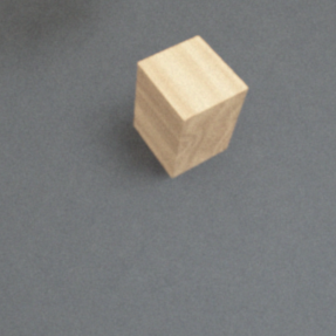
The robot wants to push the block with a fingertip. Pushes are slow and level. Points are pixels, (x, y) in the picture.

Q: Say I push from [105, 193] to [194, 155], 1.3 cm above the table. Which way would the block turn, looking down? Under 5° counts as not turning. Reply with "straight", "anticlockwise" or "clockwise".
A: anticlockwise
